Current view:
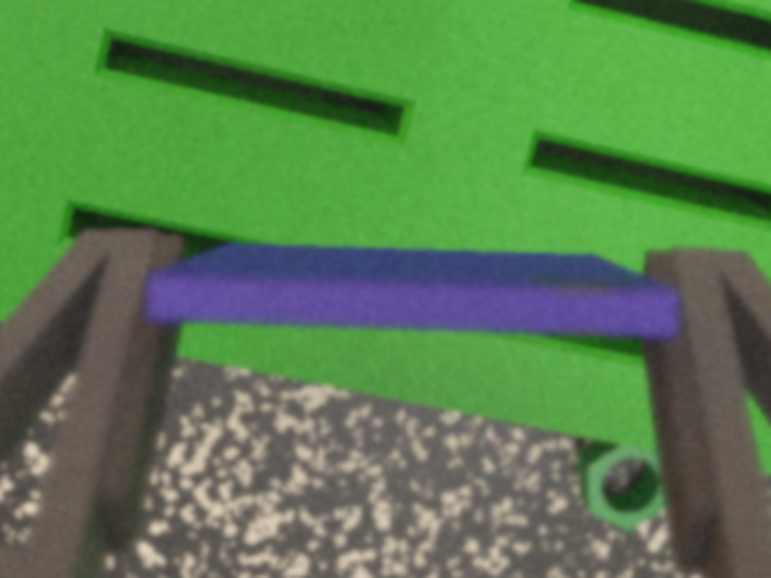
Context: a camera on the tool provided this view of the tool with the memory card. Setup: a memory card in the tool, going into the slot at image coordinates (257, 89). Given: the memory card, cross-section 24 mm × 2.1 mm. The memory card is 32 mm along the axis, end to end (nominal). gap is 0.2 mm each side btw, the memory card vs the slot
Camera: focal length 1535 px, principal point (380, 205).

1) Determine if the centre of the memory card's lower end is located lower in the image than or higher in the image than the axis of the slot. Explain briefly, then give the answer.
Leading end at (412, 264), slot at (257, 89)
Gap along the axis ≈ 26.7 mm
Pushed straight in, it lands at (364, 184)
Its miss has a component of 97.4 px down in the image
Scale that way ≈ 12.08 px/mm
Offset = 97.4 / 12.08 = 8.1 mm
=> lower
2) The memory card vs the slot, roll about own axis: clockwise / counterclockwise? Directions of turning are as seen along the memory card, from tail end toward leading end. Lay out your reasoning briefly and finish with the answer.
Across its leading end, its midline runs from (230, 258) to (595, 269)
Matched to the slot, that would run from (235, 221) to (590, 307)
So it's rolled about 12° counterclockwise
=> counterclockwise
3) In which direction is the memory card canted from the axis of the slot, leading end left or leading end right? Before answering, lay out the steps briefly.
Leading end at (412, 264)
30 mm back along its center line: (411, 303)
If it were straight, that would be at (508, 422)
The difference has a component of 94.6 px left
At about 21.2 px/mm, that's 94.6 / 21.2 = 4.5 mm
Its tail end leans asin(4.5 / 30) = 9° that way, so its leading end points right
=> right
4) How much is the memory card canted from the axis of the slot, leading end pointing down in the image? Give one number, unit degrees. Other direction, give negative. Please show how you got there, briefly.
Leading end at (412, 264)
30 mm back along its center line: (411, 303)
If it were straight, that would be at (508, 422)
The difference has a component of 117.6 px up in the image
At about 20.55 px/mm, that's 117.6 / 20.55 = 5.7 mm
Its tail end leans asin(5.7 / 30) = 11° that way, so its leading end points down in the image
=> 11
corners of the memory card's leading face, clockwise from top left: (231, 242), (596, 253), (595, 285), (230, 274)
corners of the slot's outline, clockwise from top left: (110, 38), (406, 107), (398, 137), (103, 69)
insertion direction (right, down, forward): [-0.13, -0.21, 0.97]
